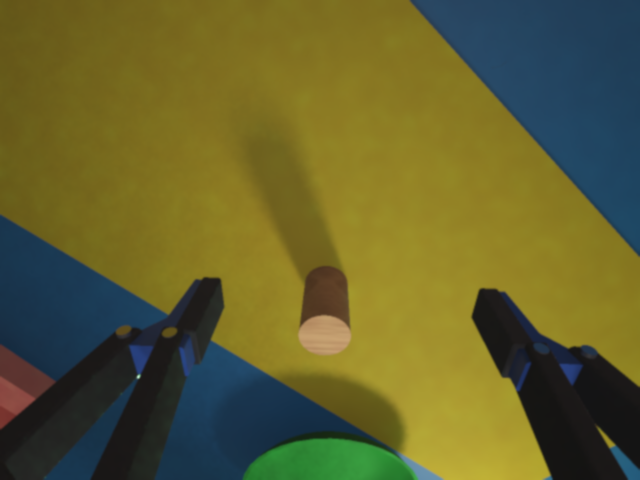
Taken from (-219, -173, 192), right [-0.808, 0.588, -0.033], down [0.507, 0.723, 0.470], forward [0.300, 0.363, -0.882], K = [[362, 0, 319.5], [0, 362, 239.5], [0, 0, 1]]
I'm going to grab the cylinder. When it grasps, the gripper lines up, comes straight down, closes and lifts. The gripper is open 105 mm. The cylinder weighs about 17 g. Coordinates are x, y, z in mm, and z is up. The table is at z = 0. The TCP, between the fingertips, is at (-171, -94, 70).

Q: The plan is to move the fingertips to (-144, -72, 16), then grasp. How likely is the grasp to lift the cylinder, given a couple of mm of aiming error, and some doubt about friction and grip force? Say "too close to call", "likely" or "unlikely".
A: likely

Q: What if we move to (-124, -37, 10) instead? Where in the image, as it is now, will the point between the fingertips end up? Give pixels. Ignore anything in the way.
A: (335, 332)

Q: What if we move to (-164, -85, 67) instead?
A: (347, 314)
